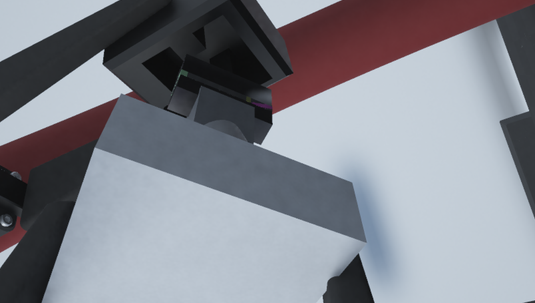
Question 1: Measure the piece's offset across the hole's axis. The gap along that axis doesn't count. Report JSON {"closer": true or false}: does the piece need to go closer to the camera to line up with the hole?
{"closer": true}
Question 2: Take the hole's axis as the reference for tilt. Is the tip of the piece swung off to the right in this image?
Yes.
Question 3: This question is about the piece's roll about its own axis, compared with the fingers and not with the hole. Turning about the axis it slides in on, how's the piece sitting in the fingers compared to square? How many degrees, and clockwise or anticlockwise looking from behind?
26 degrees clockwise
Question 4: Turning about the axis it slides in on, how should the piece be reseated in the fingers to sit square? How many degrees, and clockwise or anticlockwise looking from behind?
26 degrees anticlockwise
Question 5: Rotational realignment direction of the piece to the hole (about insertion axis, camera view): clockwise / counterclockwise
clockwise
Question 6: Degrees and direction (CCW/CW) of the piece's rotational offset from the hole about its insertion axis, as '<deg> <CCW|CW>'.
34 CCW
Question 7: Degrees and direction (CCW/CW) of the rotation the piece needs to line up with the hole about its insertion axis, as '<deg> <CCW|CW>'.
34 CW
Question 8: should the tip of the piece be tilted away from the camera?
no
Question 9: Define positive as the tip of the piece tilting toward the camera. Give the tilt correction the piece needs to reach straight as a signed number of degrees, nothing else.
14
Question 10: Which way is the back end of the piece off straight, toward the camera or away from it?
Toward the camera, by 14°.
